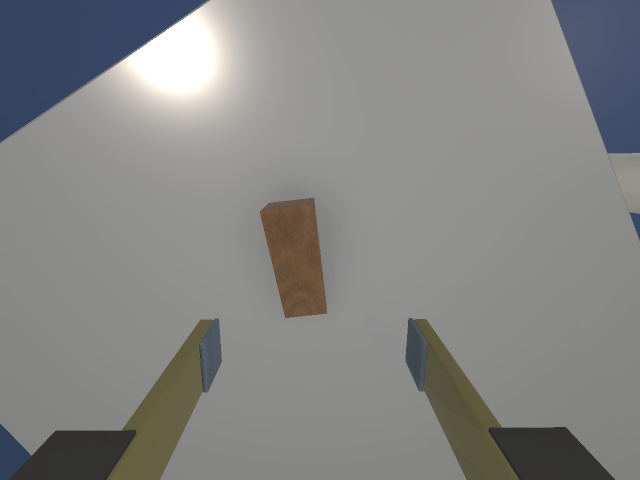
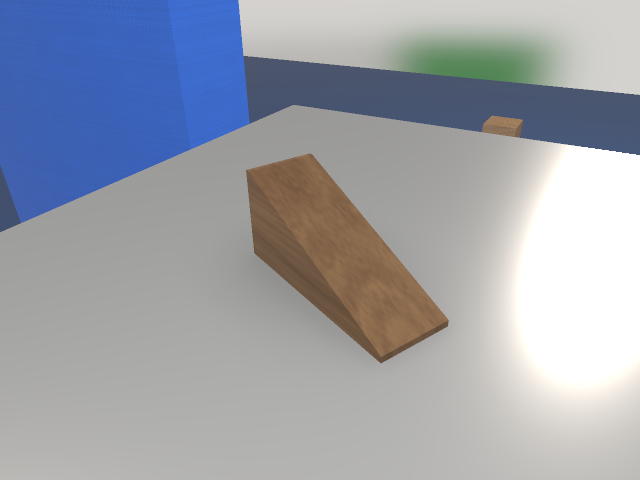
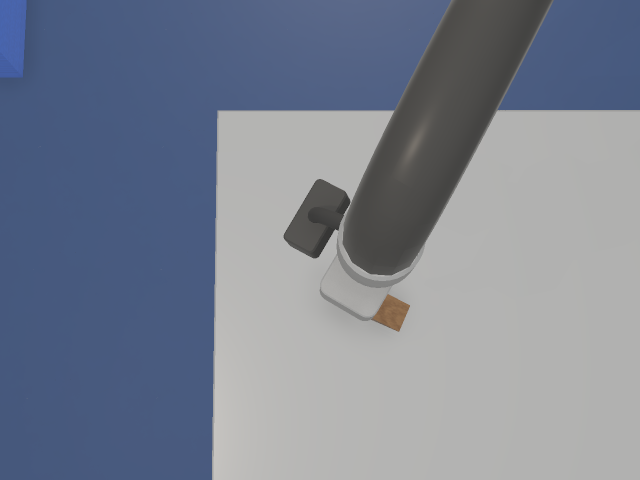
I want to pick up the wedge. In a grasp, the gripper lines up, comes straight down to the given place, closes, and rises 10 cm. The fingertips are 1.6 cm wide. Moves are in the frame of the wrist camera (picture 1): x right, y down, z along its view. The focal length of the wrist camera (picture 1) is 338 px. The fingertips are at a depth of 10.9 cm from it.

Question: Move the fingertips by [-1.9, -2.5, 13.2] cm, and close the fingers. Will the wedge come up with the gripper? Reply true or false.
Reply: true

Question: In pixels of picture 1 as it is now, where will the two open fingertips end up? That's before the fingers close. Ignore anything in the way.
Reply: [249, 249] and [333, 249]

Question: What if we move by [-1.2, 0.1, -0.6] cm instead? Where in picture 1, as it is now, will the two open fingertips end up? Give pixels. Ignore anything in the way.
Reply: [174, 348] and [370, 348]

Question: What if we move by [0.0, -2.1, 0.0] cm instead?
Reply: [220, 274] and [406, 274]

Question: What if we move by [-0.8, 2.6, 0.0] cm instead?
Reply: [196, 419] and [382, 418]

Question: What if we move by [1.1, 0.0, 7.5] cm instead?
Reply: [281, 299] and [392, 299]

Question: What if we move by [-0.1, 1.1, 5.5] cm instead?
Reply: [252, 328] and [375, 328]

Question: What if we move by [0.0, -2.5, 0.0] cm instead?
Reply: [220, 262] and [406, 263]

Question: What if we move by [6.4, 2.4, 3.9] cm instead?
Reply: [393, 369] and [529, 368]
